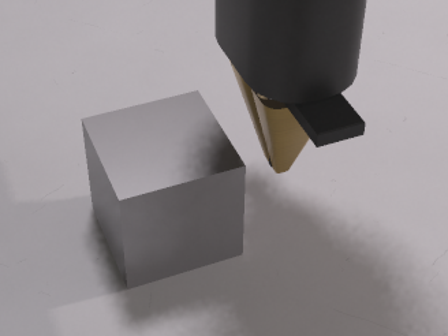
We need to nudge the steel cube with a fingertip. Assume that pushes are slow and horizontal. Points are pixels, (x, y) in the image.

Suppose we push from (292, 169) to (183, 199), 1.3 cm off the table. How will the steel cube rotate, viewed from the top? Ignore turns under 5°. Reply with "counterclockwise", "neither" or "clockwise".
neither

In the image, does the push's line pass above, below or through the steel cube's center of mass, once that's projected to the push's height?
Through it
